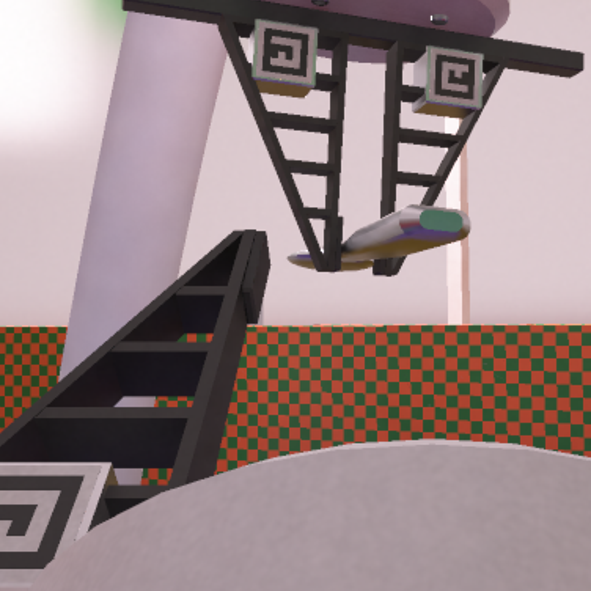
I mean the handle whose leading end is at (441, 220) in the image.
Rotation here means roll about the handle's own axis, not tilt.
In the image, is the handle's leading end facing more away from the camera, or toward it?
Toward
